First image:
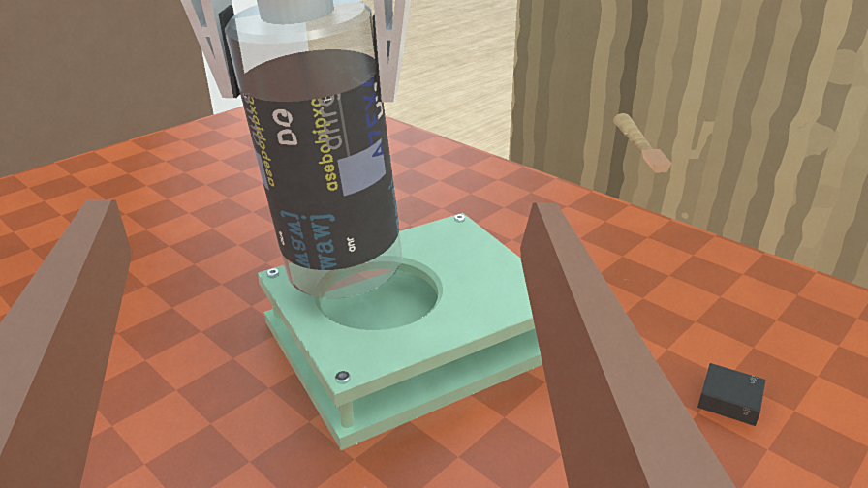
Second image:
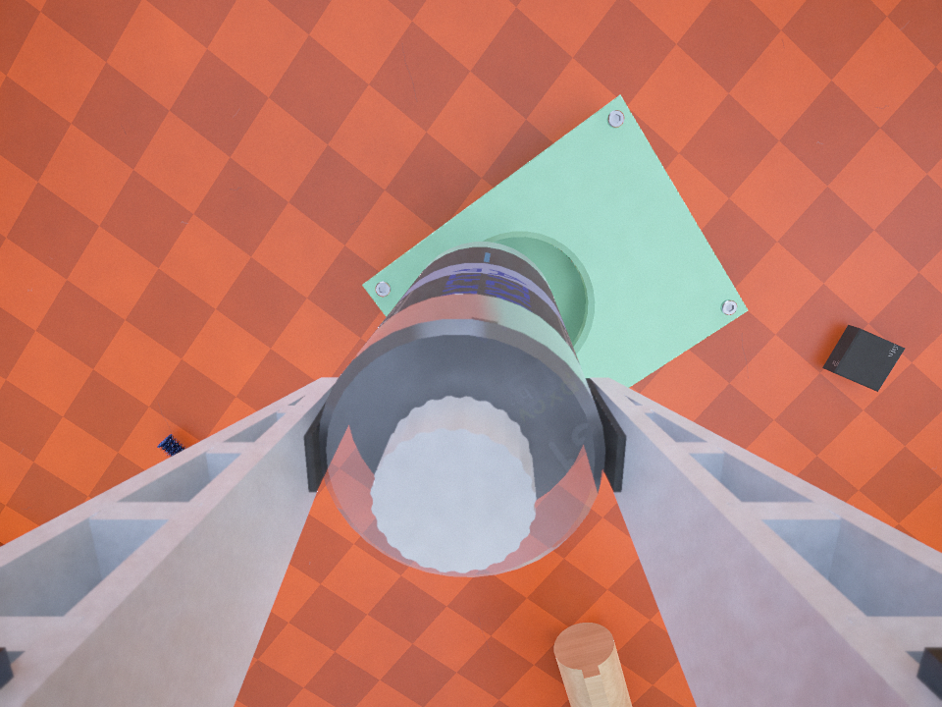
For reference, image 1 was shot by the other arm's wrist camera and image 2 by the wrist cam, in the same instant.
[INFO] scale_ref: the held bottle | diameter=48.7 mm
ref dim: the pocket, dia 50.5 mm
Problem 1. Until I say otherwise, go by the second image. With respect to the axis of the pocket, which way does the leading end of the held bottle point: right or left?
Right
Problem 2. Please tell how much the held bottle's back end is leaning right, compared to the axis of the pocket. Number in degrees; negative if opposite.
-4
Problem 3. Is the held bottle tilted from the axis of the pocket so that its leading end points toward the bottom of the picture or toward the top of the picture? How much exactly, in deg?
Up, 4°
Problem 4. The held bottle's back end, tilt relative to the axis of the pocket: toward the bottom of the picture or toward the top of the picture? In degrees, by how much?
Down, 4°
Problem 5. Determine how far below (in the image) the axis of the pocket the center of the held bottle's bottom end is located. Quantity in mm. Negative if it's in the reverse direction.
-0.4
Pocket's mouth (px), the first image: (378, 289)
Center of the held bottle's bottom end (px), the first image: (345, 264)
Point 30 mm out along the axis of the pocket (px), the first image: (375, 228)
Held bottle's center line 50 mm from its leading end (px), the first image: (325, 158)
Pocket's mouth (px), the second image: (518, 309)
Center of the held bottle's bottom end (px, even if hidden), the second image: (481, 313)
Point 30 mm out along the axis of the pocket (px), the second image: (527, 325)
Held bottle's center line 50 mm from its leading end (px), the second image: (474, 360)
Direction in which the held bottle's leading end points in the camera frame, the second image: [0.06, -0.31, 0.95]
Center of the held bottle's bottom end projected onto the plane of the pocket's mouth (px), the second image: (480, 307)
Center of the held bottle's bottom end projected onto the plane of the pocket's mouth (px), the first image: (347, 287)
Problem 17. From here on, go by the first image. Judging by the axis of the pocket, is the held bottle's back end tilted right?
No
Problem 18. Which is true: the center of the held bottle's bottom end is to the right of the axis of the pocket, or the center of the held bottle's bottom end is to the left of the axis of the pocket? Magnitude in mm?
Left, 13.2 mm
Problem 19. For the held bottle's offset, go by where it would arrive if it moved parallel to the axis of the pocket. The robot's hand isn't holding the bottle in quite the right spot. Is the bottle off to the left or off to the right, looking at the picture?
It's off to the left.
